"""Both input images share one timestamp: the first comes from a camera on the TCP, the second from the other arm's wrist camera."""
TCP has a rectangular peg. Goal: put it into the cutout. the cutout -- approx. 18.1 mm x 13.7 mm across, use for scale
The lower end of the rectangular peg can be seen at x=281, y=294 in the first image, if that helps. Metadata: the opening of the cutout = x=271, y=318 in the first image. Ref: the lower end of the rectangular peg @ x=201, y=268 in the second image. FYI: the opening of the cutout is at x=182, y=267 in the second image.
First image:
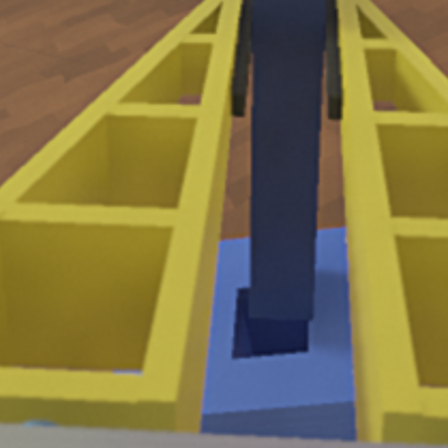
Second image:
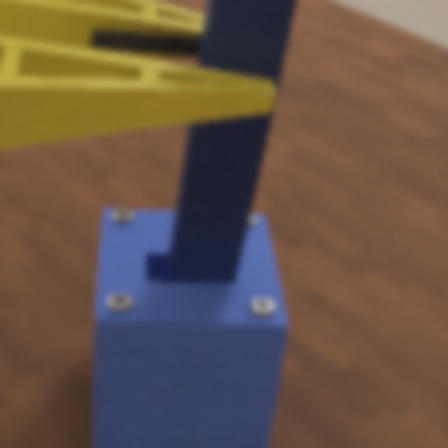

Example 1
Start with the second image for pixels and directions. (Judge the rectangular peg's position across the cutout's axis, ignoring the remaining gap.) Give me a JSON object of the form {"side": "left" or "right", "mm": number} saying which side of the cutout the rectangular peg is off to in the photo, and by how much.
{"side": "right", "mm": 4.6}
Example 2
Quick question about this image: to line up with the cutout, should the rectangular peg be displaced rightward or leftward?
It should be displaced leftward.
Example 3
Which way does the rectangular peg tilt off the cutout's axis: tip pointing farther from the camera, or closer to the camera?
Farther
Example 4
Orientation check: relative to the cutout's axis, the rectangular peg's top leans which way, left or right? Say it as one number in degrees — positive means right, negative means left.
4
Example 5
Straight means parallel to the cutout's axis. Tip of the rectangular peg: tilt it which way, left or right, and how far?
4° to the right
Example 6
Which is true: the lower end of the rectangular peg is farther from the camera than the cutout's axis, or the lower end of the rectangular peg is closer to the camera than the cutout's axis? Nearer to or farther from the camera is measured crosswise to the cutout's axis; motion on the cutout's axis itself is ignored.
Closer
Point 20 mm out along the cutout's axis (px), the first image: x=251, y=232
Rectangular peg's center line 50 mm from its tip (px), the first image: x=287, y=53
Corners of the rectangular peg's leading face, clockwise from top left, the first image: x=258, y=270, x=306, y=272, x=306, y=320, x=255, y=318
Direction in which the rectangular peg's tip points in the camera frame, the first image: [0.00, 0.93, 0.38]
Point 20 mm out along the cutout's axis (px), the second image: x=187, y=196
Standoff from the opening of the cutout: 1.4 mm
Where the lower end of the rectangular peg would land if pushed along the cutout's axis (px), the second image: x=200, y=272
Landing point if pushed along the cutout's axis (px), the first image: x=282, y=300
